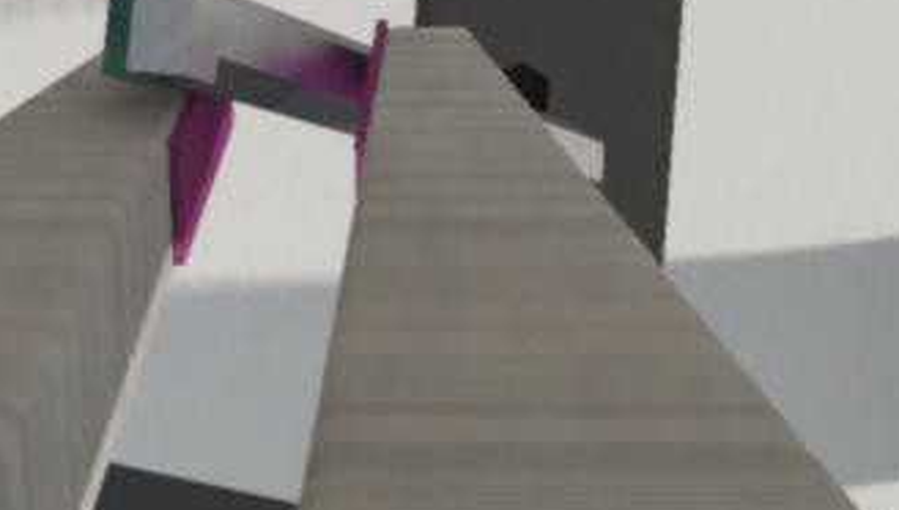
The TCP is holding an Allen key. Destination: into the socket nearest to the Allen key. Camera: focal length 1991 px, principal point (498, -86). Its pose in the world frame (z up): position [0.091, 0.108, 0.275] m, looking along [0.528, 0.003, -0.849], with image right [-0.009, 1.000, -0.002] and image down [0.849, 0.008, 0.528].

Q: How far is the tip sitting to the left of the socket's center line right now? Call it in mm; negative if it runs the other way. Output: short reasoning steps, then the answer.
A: Tip at (574, 162), socket at (520, 94)
Gap along the axis ≈ 25.1 mm
Pushed straight in, it lands at (563, 110)
Its miss has a component of 43.2 px to the right
Scale that way ≈ 10.71 px/mm
Offset = 43.2 / 10.71 = 4.0 mm
Answer: -4.0
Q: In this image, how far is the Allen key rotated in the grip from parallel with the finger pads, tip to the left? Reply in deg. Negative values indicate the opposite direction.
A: -23
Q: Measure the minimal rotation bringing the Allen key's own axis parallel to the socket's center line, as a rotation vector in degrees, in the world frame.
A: [-21, 17, -11]
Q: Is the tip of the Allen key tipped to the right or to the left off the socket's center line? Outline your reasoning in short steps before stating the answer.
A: Tip at (574, 162)
50 mm back along its center line: (272, 60)
If it were straight, that would be at (609, 336)
The difference has a component of 339.6 px to the left
At about 17.51 px/mm, that's 339.6 / 17.51 = 19.4 mm
Its rear end leans asin(19.4 / 50) = 23° that way, so its tip points to the right
Answer: Right
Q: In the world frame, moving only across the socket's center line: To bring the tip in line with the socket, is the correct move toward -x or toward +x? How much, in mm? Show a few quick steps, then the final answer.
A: Move to the right ≈ -4.0 mm, along [-0.01, 1.00, 0.00]
Move toward the bottom of the picture ≈ -1.6 mm, along [0.88, 0.01, 0.47]
x: -4.0 × -0.01 + -1.6 × 0.88 = -1.4 mm
Answer: 1.4 mm -x
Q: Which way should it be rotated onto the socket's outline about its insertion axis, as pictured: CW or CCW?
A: CW
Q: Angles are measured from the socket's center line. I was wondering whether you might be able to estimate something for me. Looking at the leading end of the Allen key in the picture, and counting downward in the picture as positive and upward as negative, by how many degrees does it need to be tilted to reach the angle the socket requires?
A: -17°
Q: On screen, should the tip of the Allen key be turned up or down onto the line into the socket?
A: up
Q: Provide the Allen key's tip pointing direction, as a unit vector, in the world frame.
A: [0.66, 0.39, -0.64]
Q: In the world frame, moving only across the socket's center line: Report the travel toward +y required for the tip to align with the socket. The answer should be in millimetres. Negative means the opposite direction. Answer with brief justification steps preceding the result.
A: Move to the right ≈ -4.0 mm, along [-0.01, 1.00, 0.00]
Move toward the bottom of the picture ≈ -1.6 mm, along [0.88, 0.01, 0.47]
y: -4.0 × 1.0 + -1.6 × 0.01 = -4.0 mm
Answer: -4.0
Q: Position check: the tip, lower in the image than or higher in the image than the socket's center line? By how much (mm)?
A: 1.6 mm lower
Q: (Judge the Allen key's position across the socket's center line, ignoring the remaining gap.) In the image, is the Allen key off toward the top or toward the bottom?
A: Bottom
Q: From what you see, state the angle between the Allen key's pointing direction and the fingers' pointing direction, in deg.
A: 37
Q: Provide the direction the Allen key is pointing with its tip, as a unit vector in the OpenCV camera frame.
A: [0.39, 0.23, 0.89]
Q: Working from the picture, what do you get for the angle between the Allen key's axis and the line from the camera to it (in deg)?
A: 22
